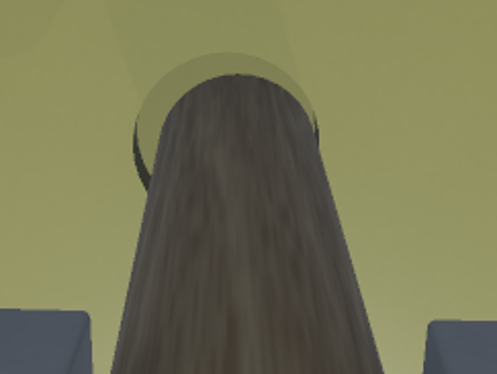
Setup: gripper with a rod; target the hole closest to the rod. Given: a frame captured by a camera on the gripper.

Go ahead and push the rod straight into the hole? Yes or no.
Yes. It's lined up and straight, so slide it straight in.
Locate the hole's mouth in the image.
(225, 146)
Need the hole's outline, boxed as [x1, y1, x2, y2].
[133, 53, 319, 232]
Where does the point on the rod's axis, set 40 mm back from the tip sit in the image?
(242, 307)
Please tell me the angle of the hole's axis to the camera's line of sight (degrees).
16°
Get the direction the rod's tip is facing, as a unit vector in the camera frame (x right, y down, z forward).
[0.05, -0.42, 0.90]
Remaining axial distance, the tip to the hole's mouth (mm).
1.1 mm
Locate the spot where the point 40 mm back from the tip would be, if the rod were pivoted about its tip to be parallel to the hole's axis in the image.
(245, 306)
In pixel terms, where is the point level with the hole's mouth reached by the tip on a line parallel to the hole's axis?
(236, 144)
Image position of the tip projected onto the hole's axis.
(225, 149)
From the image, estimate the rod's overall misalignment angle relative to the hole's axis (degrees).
0°
